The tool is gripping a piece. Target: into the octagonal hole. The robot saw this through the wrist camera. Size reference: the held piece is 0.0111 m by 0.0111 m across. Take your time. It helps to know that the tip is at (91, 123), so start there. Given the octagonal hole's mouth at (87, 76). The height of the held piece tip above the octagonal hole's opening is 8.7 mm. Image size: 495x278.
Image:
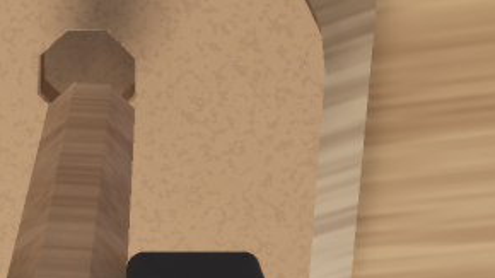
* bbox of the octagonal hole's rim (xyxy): [39, 31, 134, 120]
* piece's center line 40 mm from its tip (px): (73, 249)
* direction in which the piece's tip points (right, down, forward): [0.11, -0.36, 0.93]
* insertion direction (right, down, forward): [0.14, -0.42, 0.89]
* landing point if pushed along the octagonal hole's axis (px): (96, 98)

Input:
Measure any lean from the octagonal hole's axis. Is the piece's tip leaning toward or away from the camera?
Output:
It's leaning away from the camera.

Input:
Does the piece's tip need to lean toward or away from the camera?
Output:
It needs to lean toward the camera.

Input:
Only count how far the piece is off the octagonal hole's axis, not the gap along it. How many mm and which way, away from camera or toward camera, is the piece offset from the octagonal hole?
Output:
3 mm away from the camera.

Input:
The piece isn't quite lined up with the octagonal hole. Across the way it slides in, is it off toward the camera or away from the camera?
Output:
away

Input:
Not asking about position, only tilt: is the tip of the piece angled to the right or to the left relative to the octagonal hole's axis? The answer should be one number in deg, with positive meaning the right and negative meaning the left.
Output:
-1
